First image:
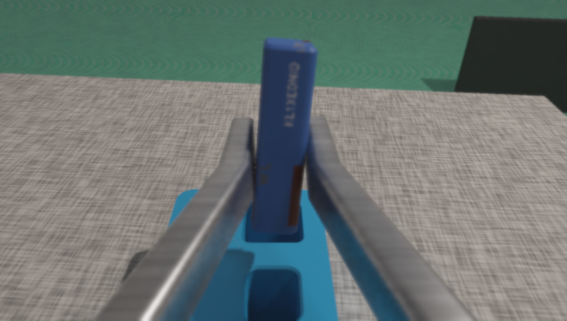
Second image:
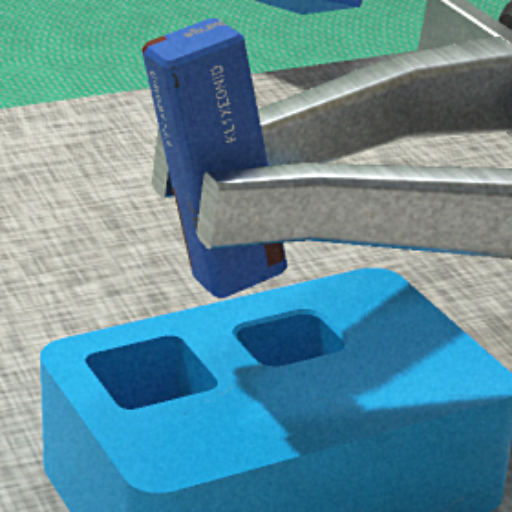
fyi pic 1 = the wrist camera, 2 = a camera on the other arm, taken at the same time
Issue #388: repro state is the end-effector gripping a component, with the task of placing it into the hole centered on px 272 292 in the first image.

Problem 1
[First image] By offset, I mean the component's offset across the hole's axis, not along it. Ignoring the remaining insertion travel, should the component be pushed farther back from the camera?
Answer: No.
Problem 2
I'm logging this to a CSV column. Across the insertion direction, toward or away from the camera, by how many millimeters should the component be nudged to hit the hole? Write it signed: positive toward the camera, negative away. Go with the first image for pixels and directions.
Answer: 12.2
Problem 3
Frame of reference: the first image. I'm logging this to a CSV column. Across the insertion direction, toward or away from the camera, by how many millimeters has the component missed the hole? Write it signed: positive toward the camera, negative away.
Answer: -12.2
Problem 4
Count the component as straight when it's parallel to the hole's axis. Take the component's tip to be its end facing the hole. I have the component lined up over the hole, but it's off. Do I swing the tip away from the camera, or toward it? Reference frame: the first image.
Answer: Away from the camera.
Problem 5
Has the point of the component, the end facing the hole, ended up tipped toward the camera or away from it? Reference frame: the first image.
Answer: Toward the camera
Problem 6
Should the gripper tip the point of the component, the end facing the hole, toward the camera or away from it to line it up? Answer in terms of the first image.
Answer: Away from it
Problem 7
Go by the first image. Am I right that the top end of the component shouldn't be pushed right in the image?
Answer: Yes
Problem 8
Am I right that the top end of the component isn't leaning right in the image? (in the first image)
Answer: No
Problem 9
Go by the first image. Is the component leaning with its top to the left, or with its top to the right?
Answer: Top to the right
